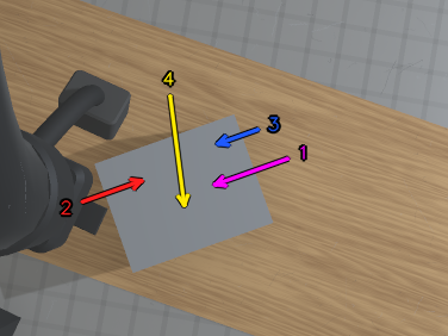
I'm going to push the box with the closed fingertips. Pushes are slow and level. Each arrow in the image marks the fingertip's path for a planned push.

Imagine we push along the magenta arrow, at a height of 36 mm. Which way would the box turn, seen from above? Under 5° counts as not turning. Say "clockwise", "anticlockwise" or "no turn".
no turn
